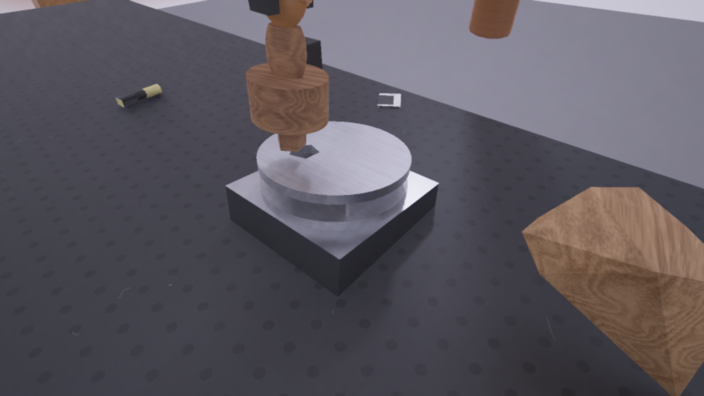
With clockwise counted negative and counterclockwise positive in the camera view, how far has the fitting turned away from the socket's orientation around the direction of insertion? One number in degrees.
+20°
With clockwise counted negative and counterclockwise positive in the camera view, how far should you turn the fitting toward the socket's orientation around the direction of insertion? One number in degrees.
-20°
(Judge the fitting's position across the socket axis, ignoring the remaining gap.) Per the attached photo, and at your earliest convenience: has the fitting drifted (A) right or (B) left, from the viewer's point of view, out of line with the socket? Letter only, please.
B
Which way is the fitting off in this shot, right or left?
It's off to the left.
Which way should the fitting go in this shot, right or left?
It should go right.
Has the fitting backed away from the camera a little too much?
No
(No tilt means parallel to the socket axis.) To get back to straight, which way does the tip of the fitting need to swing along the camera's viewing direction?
Toward the camera
